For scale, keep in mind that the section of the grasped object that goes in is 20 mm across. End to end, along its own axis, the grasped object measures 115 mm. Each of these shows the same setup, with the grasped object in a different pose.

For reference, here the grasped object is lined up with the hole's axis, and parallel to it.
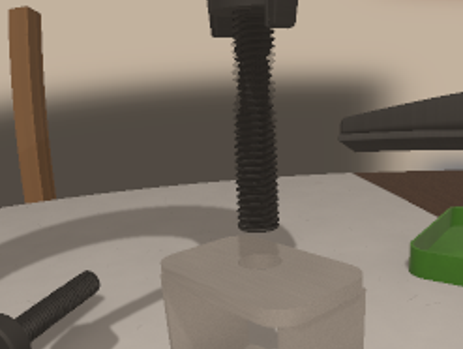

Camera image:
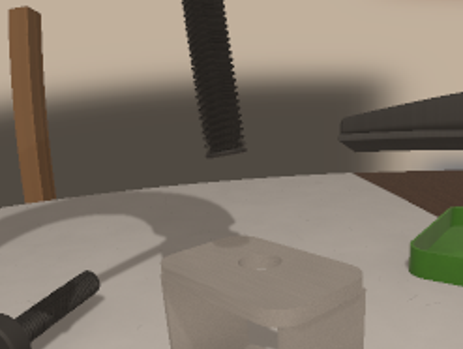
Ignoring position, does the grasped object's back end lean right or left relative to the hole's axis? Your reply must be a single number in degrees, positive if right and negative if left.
-7.1
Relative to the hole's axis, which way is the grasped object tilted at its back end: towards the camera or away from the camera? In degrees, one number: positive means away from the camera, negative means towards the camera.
9.9
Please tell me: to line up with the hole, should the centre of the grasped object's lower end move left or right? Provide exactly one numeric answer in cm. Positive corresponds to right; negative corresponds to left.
1.32
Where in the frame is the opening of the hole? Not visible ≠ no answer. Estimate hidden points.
(260, 261)
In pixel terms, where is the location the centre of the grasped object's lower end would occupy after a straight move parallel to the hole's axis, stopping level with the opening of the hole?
(232, 262)

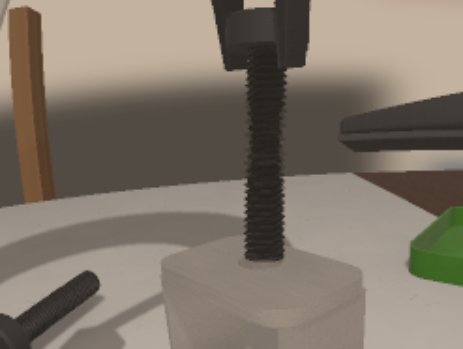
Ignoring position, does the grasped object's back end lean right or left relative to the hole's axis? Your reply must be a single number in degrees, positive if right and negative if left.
2.4
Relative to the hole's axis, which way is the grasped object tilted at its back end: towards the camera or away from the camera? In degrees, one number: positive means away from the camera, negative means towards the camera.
6.2
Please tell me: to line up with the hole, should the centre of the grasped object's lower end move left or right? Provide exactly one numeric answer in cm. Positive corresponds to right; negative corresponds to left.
-0.21
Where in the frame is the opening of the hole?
(260, 261)
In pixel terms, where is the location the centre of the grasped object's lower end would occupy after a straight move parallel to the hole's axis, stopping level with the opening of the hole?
(264, 259)

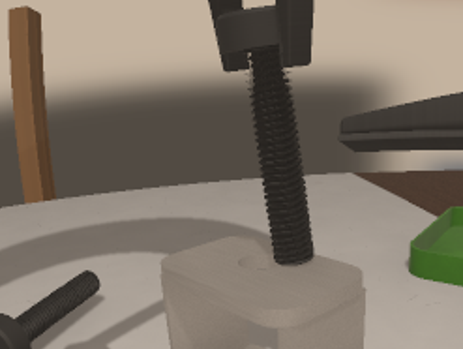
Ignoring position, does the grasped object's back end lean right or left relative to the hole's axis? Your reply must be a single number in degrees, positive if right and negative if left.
-6.7
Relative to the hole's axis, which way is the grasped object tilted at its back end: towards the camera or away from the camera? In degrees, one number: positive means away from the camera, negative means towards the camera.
-3.2
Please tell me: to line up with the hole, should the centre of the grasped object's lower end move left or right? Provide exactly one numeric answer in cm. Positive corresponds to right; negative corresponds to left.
-1.64
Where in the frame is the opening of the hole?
(260, 261)
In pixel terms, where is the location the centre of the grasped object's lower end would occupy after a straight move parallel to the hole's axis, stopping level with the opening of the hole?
(294, 260)

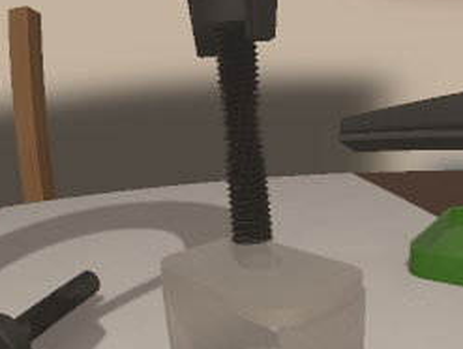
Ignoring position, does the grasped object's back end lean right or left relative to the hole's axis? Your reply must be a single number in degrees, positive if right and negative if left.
-3.0
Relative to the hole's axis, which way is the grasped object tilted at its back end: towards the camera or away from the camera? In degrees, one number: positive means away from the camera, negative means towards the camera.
4.5
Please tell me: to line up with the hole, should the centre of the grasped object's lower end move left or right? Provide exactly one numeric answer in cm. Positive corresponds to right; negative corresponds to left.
0.30
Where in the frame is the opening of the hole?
(260, 261)
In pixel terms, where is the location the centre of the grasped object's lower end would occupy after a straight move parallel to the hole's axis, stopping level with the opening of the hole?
(254, 261)

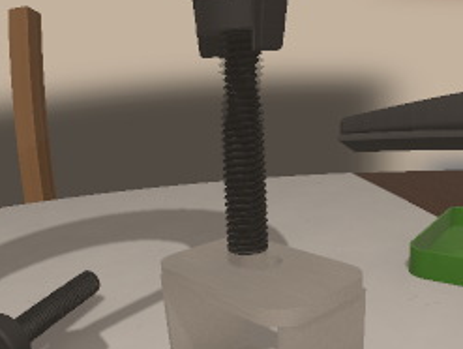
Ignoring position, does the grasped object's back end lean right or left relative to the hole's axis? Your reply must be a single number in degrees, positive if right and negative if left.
0.0
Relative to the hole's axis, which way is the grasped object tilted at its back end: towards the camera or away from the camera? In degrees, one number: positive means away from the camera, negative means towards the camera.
0.0
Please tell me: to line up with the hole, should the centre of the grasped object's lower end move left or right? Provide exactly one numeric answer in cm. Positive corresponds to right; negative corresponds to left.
0.55
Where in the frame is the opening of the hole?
(260, 261)
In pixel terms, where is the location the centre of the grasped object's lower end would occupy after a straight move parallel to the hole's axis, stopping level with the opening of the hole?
(248, 263)

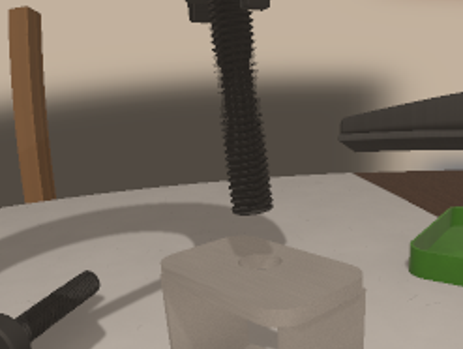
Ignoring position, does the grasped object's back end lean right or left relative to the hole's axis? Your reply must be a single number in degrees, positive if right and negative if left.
-4.8
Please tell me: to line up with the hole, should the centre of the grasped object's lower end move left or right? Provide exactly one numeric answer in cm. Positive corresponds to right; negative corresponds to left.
0.24
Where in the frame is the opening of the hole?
(260, 261)
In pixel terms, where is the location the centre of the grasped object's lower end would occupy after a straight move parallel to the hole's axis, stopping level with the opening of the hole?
(255, 261)
